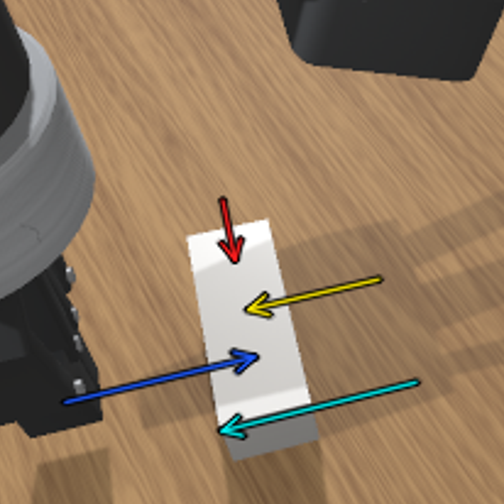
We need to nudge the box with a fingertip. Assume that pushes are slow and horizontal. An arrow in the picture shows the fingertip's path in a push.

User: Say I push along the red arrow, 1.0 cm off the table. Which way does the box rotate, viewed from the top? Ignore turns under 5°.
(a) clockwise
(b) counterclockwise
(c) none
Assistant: c
